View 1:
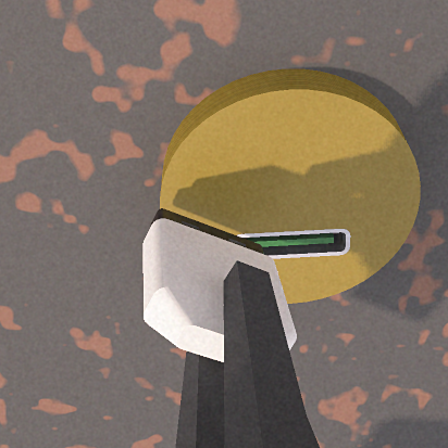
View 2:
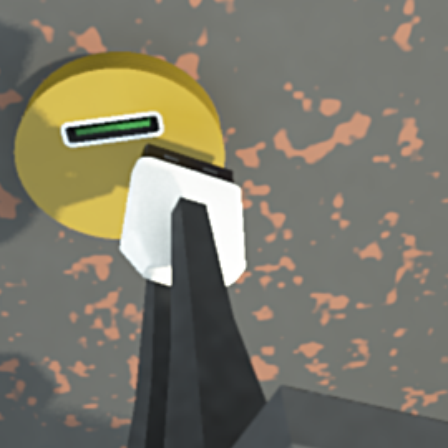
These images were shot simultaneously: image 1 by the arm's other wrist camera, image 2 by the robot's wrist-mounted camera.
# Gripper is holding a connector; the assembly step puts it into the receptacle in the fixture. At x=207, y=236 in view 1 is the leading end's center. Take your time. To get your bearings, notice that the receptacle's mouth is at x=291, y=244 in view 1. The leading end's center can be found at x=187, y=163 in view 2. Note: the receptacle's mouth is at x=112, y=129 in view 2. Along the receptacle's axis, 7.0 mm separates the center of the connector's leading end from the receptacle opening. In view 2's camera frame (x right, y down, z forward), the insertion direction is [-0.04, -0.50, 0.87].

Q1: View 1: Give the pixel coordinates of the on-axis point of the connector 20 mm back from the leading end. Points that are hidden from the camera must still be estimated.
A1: x=216, y=290
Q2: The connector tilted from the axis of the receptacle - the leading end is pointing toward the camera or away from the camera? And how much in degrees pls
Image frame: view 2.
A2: 7° toward
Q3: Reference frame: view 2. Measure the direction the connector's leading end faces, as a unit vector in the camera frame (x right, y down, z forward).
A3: [0.04, -0.60, 0.80]
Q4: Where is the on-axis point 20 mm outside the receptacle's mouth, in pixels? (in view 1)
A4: x=301, y=304
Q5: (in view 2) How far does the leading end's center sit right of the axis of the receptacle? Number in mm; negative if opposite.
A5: 20.4
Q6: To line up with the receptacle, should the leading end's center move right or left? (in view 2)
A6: left
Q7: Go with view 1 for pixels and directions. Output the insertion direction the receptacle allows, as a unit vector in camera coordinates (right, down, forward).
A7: [-0.04, -0.50, 0.87]
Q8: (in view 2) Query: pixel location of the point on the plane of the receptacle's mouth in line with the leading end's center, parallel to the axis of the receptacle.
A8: x=186, y=148
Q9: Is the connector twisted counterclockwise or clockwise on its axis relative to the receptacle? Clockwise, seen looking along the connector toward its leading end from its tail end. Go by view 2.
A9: clockwise
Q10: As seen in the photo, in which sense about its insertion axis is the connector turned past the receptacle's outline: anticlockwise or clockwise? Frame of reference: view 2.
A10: clockwise
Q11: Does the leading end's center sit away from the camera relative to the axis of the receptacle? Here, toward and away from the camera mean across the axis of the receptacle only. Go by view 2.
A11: yes
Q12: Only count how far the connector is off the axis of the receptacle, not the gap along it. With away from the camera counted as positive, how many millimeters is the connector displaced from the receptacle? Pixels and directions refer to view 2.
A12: 5.7 mm
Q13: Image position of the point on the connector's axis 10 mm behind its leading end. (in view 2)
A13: x=186, y=190
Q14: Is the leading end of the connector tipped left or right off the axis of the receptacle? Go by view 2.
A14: right
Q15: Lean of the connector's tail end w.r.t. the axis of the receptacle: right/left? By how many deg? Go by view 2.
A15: 4° left
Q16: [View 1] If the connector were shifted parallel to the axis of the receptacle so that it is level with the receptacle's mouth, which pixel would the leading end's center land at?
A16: x=207, y=217
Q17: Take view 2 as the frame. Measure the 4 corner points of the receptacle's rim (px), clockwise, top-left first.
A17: x=63, y=126, x=157, y=114, x=160, y=132, x=68, y=144
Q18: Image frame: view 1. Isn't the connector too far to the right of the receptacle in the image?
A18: No
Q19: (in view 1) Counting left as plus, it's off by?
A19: 18.7 mm
